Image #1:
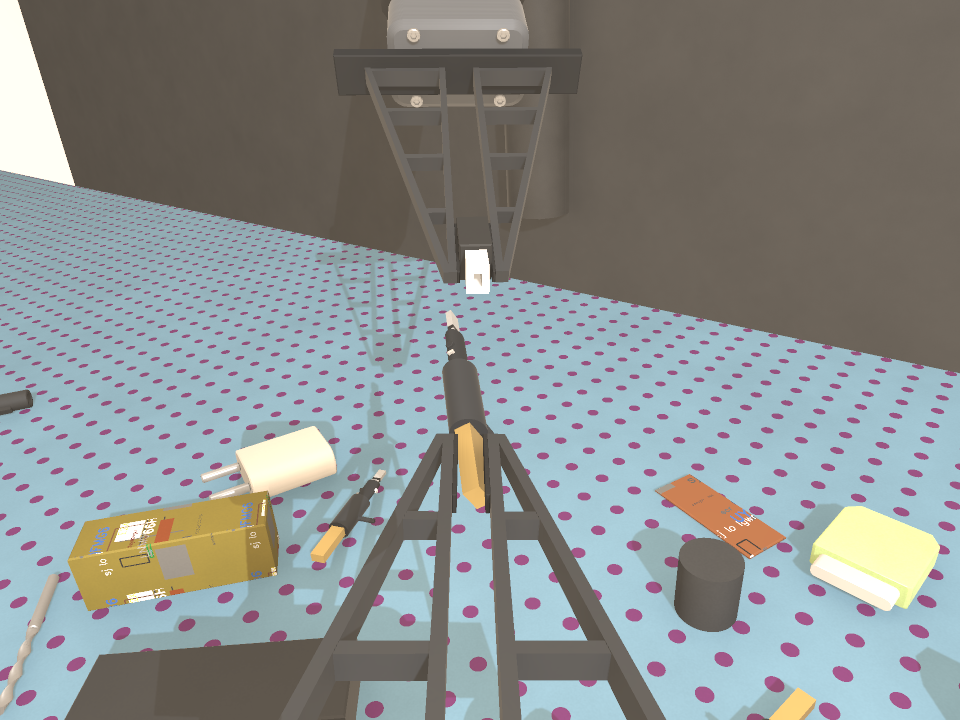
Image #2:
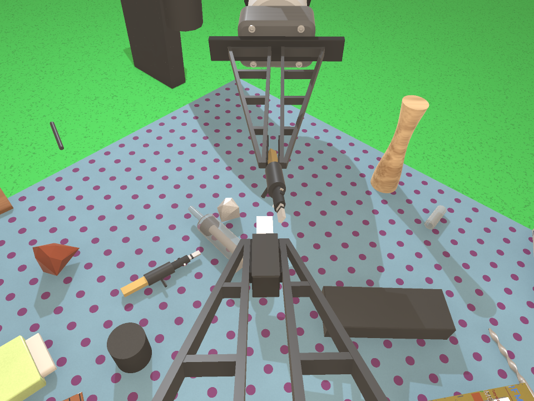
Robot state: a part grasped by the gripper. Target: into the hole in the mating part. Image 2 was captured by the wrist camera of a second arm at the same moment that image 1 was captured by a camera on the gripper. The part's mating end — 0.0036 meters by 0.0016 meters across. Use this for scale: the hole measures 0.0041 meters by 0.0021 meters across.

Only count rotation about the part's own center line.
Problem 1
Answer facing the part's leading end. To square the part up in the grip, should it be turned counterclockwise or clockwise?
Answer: Counterclockwise
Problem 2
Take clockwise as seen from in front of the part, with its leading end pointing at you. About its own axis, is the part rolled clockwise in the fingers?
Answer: Yes
